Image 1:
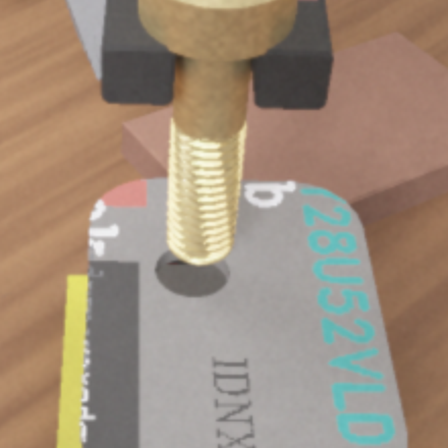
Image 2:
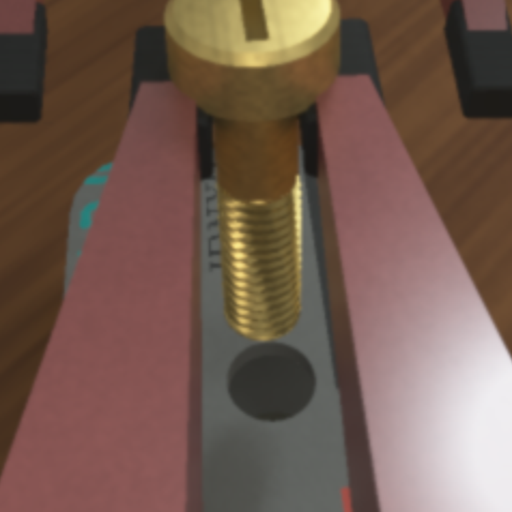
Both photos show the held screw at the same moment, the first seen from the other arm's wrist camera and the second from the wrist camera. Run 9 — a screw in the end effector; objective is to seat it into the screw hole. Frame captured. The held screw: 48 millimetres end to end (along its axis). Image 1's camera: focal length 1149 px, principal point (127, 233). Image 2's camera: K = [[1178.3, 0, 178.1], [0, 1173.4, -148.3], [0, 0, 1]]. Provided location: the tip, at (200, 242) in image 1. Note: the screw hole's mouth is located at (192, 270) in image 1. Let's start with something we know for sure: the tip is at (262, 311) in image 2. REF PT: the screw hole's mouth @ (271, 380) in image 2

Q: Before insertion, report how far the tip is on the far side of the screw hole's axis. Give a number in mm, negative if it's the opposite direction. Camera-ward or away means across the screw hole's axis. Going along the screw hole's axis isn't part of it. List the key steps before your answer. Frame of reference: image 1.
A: Image 1: tip at (200, 242), screw hole at (192, 270)
Image 2: tip at (262, 311), screw hole at (271, 380)
Let g be the gap along the axis, d the offset away from image 1's camera, and s the offset to the right in image 1
s ≈ 0.8 mm
In image 1 it looks 4.2 mm out along the axis: 0.72 g + 0.69 d = 4.2
In image 2 it looks 8.1 mm out along the axis: 0.57 g - 0.82 d + 0.05 s = 8.1
Solving: g = 9.2 mm, d = -3.5 mm
=> -3.5
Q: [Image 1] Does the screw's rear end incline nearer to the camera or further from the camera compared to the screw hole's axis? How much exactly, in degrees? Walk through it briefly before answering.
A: Tip at (200, 242)
30 mm back along its center line: (212, 76)
If it were straight, that would be at (216, 70)
The difference has a component of 6.4 px nearer to the camera
At about 4.43 px/mm, that's 6.4 / 4.43 = 1.4 mm
Its rear end leans asin(1.4 / 30) = 3° that way, so its tip points further from the camera
=> nearer, 3°
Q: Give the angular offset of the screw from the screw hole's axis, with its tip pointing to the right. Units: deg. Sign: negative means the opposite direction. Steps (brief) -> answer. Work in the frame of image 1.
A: Tip at (200, 242)
30 mm back along its center line: (212, 76)
If it were straight, that would be at (216, 70)
The difference has a component of 3.5 px to the left
At about 7.84 px/mm, that's 3.5 / 7.84 = 0.4 mm
Its rear end leans asin(0.4 / 30) = 1° that way, so its tip points to the right
=> 1
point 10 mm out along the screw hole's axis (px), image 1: (196, 222)
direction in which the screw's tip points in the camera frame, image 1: [0.00, 0.71, 0.71]
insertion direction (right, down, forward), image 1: [-0.02, 0.74, 0.67]
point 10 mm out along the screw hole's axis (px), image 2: (268, 329)
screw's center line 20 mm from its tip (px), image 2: (258, 194)
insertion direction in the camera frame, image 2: [0.08, 0.86, 0.51]
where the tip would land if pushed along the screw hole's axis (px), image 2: (265, 357)
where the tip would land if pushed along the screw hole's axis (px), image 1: (196, 286)
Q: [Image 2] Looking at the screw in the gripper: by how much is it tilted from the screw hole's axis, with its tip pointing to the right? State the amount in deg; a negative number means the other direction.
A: -1
